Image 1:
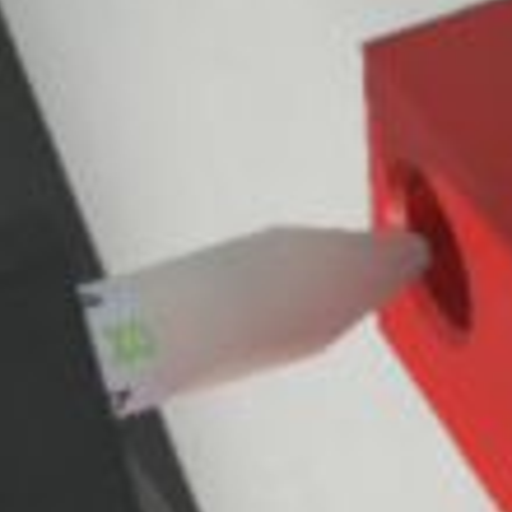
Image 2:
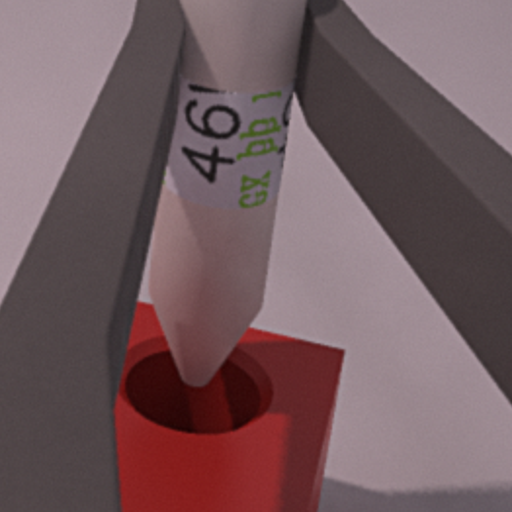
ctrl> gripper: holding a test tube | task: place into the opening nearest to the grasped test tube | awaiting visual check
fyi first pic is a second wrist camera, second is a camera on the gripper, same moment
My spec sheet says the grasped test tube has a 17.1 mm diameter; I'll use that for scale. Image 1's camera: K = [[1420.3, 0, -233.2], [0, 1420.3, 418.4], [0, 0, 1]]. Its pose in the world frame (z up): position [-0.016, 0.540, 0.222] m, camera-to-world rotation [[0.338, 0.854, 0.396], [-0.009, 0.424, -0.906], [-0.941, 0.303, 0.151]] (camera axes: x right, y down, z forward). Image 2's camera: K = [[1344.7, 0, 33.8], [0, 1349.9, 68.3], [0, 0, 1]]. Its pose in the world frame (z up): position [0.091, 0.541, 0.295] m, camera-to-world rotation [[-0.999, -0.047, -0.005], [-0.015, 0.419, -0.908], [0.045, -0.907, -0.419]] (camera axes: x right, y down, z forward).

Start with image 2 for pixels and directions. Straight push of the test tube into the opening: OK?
Yes. It's lined up and straight, so push it straight in.
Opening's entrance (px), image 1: (426, 255)
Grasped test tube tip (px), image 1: (422, 250)
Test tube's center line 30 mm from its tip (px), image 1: (182, 326)
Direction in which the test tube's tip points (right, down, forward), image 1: [0.94, -0.30, -0.15]
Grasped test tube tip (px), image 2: (195, 377)
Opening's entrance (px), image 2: (193, 381)
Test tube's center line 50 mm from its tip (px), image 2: (230, 83)
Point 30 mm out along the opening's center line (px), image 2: (213, 212)
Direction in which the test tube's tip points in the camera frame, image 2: [-0.05, 0.91, 0.42]
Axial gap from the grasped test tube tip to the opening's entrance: 0 mm
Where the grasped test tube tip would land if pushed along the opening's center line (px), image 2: (195, 378)
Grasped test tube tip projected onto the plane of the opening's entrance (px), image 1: (423, 250)
